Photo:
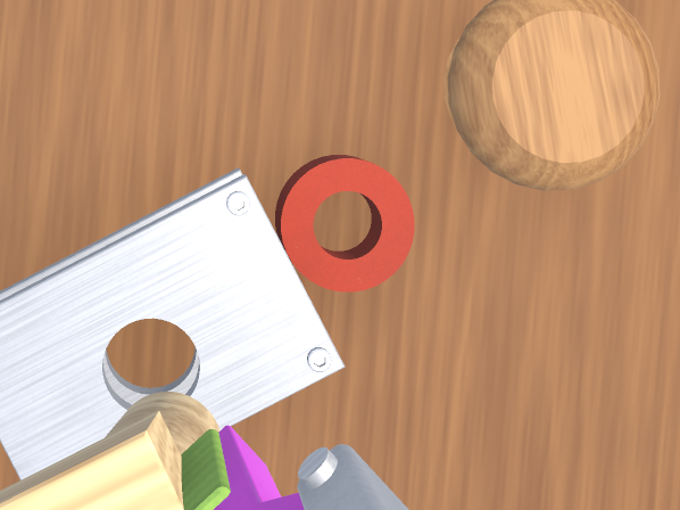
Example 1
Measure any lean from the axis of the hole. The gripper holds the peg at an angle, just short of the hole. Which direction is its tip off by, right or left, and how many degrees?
Right, 7.7 degrees

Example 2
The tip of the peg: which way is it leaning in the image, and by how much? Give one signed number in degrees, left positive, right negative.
-7.7°

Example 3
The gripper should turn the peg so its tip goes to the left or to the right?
So the tip goes to the left.

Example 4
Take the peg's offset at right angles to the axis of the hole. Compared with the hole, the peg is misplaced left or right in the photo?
Right

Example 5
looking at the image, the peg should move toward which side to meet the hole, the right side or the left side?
the left side

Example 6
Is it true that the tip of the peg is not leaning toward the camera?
Yes

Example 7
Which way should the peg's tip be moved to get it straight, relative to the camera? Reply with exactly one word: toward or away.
toward

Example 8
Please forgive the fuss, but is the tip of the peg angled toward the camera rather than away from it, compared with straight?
No

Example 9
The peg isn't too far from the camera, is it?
Yes, it is.

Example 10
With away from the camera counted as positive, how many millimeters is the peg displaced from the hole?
3 mm

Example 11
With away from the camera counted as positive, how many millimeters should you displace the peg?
-3 mm
